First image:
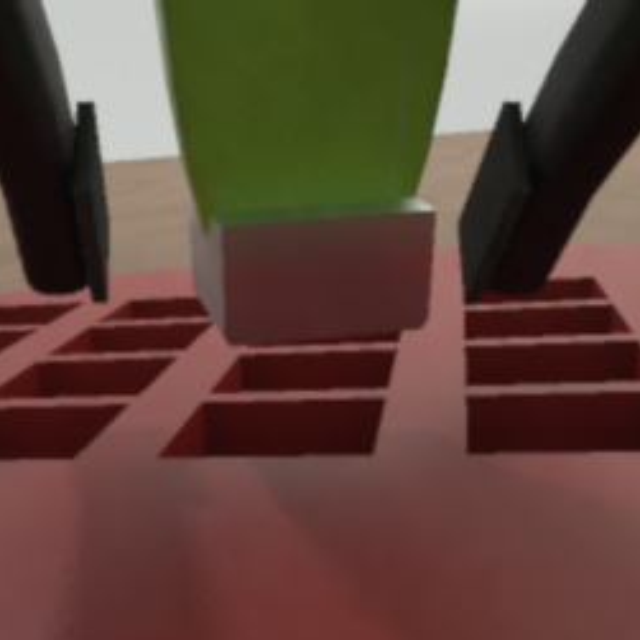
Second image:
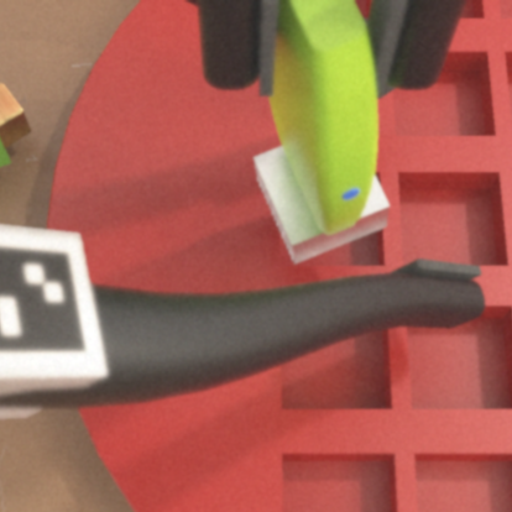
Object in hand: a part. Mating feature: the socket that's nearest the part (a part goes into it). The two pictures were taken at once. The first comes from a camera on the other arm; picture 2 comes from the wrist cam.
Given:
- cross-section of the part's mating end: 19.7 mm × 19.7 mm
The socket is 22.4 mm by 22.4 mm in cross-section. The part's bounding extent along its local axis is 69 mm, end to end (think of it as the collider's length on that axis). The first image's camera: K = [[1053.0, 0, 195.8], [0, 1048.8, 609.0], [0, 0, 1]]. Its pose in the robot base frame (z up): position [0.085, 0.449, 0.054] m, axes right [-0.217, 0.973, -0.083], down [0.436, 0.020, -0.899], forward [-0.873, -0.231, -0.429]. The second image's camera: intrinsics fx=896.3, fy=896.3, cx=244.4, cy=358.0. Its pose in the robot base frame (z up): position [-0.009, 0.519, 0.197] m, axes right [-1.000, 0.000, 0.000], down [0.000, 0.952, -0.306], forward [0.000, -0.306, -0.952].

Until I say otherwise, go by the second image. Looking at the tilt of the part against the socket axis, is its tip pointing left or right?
Right
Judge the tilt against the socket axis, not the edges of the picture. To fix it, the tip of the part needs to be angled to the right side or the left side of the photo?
It needs to be angled to the left side.
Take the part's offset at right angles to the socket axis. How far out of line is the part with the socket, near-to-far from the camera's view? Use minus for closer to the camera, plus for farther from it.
-4.2 mm
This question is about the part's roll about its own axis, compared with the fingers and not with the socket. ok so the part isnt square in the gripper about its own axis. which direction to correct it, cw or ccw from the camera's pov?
cw
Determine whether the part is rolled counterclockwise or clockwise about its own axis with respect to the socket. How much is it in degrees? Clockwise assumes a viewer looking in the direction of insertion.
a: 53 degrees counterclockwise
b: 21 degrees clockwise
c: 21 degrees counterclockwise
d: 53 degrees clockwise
c
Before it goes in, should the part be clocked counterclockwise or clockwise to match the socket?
clockwise
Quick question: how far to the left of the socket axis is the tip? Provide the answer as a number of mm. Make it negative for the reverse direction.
2.4
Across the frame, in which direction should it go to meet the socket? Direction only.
right
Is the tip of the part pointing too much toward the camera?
No
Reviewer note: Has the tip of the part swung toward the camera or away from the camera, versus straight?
The tip has swung 5° away from the camera.
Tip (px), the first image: (302, 311)
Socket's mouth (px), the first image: (278, 425)
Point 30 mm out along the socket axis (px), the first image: (263, 131)
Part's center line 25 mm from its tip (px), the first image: (304, 34)
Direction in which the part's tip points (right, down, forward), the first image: [0.04, 0.85, 0.52]
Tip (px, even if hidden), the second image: (321, 205)
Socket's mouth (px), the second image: (330, 218)
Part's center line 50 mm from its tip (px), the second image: (316, 66)
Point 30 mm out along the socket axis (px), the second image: (345, 144)
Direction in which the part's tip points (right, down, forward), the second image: [0.10, 0.25, 0.96]
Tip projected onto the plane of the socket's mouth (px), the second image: (316, 233)
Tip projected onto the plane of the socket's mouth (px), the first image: (307, 433)
